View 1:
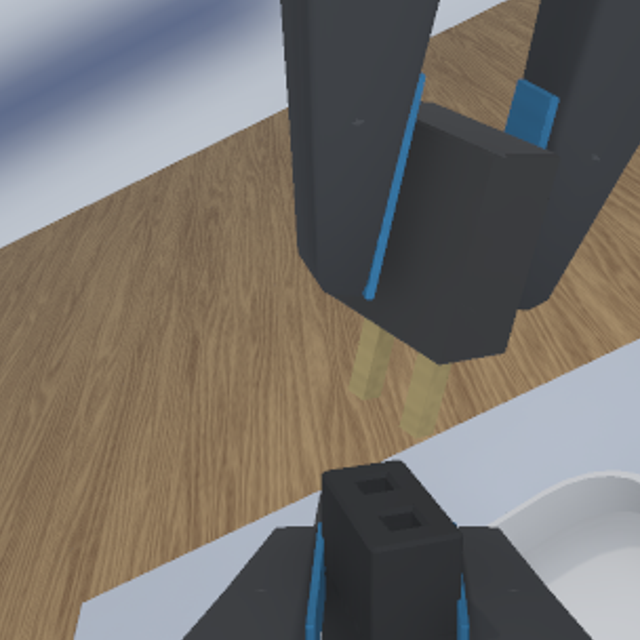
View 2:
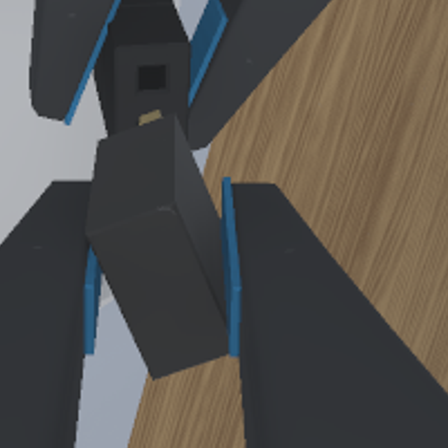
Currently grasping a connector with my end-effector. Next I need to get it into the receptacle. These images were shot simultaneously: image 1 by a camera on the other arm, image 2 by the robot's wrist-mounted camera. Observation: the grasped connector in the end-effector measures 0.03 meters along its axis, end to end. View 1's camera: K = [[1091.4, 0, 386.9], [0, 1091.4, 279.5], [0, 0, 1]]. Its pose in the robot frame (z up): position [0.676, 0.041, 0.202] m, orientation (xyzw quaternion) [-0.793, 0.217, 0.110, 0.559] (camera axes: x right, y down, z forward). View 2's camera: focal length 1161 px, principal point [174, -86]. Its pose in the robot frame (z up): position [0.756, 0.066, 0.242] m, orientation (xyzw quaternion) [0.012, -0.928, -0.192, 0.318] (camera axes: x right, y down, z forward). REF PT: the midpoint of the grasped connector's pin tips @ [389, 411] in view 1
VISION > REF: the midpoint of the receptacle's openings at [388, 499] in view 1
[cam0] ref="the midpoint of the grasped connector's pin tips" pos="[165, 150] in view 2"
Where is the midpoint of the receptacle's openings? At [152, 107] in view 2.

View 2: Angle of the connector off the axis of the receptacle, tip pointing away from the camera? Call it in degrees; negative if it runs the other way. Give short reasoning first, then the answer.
If it were straight, the connector would be seen about 35° from end-on
It's seen about 26° from end-on
Its back end leans 35 - 26 = 9° toward the camera, so its tip points away from the camera
So: 9
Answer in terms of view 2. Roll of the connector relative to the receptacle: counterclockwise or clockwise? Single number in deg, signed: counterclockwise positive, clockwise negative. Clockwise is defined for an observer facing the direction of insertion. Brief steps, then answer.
Across its tip, its midline runs from [156, 154] to [175, 147]
Matched to the receptacle, that would run from [155, 150] to [175, 150]
So it's rolled about 22° counterclockwise
So: 22
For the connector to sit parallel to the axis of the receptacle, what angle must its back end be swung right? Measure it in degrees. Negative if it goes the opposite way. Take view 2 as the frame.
8
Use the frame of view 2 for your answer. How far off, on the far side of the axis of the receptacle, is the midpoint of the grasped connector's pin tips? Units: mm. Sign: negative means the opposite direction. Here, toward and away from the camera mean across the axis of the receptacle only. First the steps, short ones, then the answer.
View 2: tip at [165, 150], receptacle at [152, 107]
View 1: tip at [389, 411], receptacle at [388, 499]
Let g be the gap along the axis, d the offset away from view 2's camera, and s the offset to the right in view 2
s ≈ 0.0 mm
In view 2 it looks 5.3 mm out along the axis: 0.54 g + 0.84 d = 5.3
In view 1 it looks 8.7 mm out along the axis: 0.88 g + 0.38 d - 0.28 s = 8.7
Solving: g = 9.9 mm, d = -0.1 mm
So: -0.1
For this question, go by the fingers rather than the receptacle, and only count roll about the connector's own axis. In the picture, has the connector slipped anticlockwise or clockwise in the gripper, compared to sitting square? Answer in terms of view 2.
anticlockwise
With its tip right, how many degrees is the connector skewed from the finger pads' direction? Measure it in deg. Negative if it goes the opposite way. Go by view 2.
0
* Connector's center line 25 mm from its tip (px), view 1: [448, 174]
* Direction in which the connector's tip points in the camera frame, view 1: [-0.22, 0.92, 0.33]
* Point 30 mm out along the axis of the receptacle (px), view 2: [199, 260]
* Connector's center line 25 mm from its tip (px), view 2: [163, 267]
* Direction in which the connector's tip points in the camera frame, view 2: [0.00, -0.26, 0.97]
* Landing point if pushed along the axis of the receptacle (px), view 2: [152, 107]
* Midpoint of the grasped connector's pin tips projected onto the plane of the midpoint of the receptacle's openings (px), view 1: [388, 499]
